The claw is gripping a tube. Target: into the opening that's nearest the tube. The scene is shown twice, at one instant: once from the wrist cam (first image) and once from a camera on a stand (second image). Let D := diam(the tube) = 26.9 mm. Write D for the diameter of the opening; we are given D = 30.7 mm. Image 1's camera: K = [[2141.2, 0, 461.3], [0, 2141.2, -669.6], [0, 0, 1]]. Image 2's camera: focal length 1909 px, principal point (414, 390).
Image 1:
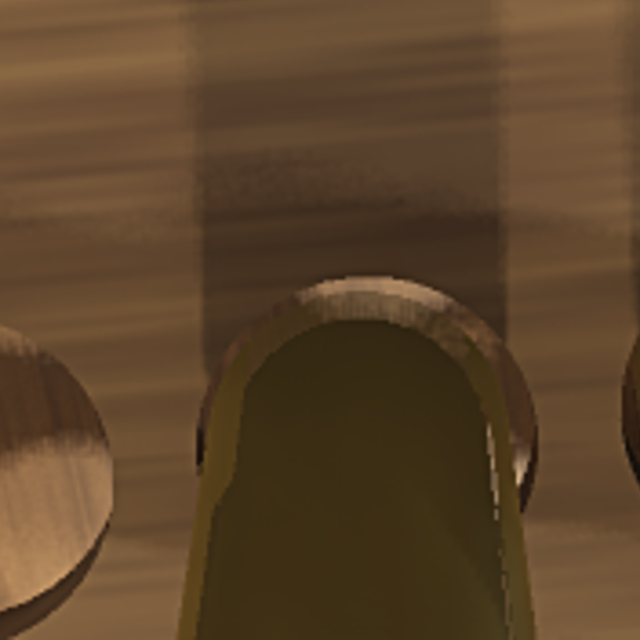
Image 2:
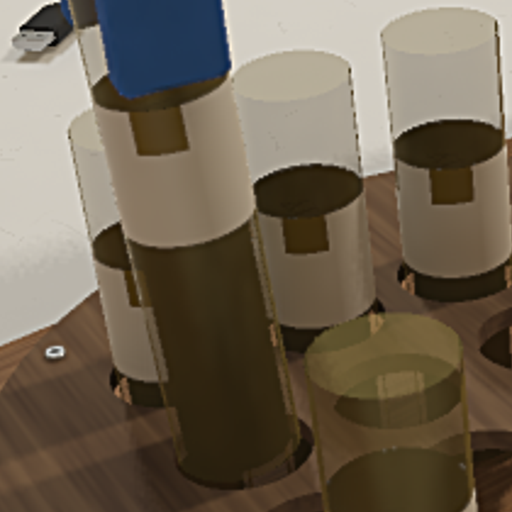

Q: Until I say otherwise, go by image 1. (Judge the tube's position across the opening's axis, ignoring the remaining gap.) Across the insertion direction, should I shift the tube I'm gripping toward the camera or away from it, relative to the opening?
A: I should shift it away from the camera.
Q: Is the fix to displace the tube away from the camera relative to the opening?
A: Yes
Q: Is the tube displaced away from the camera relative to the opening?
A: No
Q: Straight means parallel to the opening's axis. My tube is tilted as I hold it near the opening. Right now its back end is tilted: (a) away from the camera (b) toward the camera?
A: b
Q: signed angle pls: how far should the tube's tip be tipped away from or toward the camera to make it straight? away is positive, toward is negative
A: -2°
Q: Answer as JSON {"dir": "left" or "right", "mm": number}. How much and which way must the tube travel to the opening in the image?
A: {"dir": "right", "mm": 0.8}
